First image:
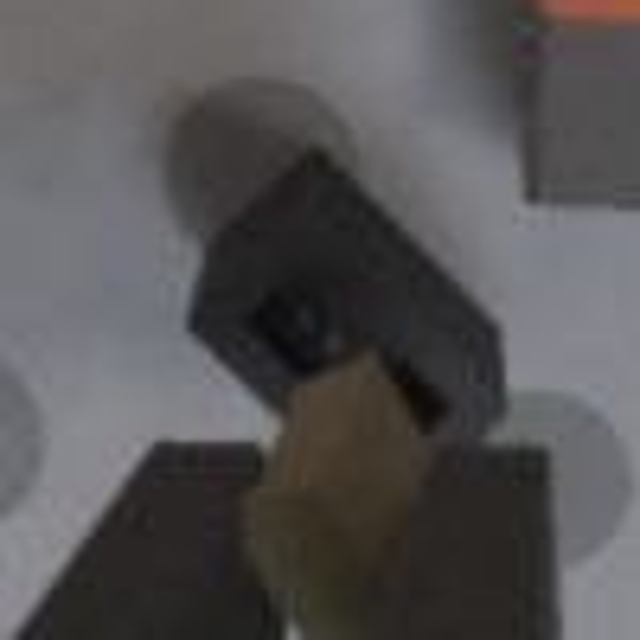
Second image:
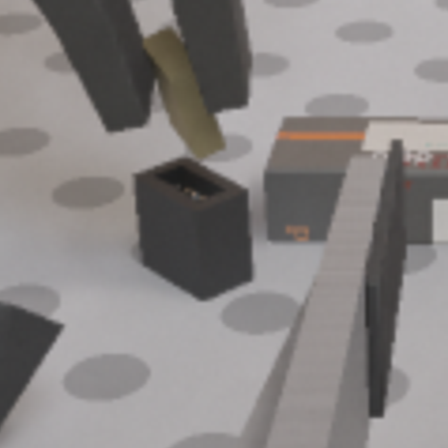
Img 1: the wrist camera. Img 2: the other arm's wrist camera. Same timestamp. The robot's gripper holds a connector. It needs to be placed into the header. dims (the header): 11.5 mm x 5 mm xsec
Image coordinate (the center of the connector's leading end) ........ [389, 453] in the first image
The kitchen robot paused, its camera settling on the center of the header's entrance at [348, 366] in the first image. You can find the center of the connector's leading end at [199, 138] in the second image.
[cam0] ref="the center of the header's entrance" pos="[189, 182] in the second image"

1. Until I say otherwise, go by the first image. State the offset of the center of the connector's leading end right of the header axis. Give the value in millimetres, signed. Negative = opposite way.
2

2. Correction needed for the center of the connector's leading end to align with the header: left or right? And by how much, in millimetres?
Left, 2 mm

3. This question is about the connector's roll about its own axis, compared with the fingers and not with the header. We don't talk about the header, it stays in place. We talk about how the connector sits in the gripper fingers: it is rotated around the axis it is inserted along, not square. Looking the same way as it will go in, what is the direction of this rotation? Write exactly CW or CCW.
CCW

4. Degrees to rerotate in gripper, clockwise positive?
+25°

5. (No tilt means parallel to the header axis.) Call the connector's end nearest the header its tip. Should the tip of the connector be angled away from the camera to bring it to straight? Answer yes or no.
yes

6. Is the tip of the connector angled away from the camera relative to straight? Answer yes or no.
no

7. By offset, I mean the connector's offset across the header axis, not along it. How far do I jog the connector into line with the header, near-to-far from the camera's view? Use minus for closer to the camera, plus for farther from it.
-2 mm

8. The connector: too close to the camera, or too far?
Too far

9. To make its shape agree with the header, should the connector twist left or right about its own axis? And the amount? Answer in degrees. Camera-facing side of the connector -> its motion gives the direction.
Left, 16 deg

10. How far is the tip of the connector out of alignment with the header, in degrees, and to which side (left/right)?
9 degrees, right

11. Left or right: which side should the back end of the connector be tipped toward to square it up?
Right
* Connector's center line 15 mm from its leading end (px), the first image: [334, 604]
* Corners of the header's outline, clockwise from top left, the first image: [241, 323], [306, 261], [454, 409], [389, 469]
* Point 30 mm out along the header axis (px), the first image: [334, 561]
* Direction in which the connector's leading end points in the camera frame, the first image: [0.00, -0.42, 0.91]
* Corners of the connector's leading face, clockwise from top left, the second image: [171, 127], [199, 114], [227, 149], [198, 162]
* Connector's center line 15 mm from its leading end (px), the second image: [169, 52]
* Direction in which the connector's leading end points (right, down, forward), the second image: [0.17, 0.80, 0.57]
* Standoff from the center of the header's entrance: 8 mm
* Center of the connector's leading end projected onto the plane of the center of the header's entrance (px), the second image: [203, 189]
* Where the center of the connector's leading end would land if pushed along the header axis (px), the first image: [390, 405]

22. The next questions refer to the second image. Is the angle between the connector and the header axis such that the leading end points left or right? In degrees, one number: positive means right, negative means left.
12
